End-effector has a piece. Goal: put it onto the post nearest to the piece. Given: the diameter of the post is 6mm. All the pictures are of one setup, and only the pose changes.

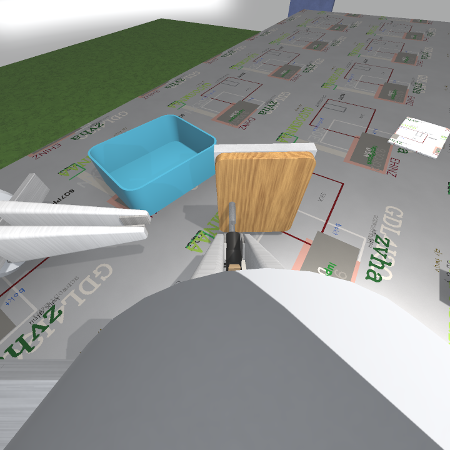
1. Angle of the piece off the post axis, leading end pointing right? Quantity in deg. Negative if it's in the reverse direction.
0

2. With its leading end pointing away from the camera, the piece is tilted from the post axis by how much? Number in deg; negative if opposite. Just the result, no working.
-10

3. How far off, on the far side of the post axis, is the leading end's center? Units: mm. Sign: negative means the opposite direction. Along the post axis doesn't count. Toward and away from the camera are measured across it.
0
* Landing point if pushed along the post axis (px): (232, 222)

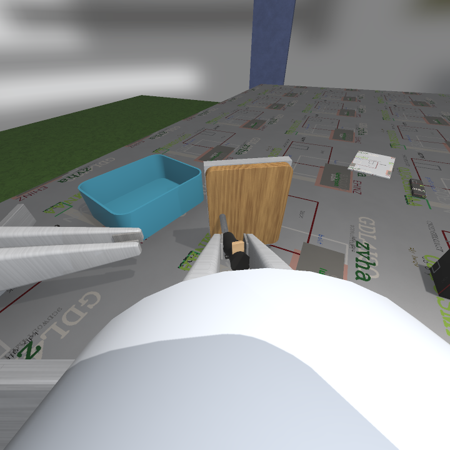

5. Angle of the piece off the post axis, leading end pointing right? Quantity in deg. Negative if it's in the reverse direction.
-9

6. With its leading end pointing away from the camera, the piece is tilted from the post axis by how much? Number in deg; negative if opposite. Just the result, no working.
14

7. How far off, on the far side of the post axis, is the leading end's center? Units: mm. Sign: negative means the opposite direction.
-5
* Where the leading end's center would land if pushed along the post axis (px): (225, 226)

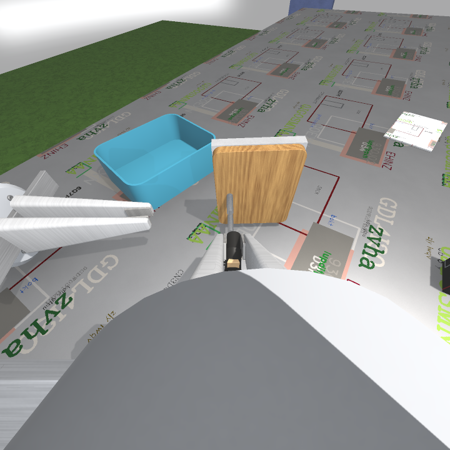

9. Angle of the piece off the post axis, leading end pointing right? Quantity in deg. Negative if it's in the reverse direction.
2

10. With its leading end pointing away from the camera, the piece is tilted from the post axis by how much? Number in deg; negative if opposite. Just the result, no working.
0

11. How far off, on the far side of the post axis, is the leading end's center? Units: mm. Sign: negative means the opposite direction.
-3
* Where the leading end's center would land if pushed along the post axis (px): (232, 210)

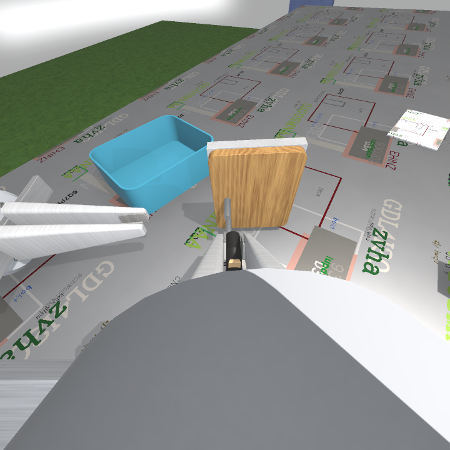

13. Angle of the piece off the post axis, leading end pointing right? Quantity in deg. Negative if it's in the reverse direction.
0

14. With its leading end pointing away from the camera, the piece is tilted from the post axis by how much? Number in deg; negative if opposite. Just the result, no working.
0

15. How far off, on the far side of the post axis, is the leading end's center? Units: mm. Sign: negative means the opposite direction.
0
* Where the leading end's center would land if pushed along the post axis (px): (232, 218)
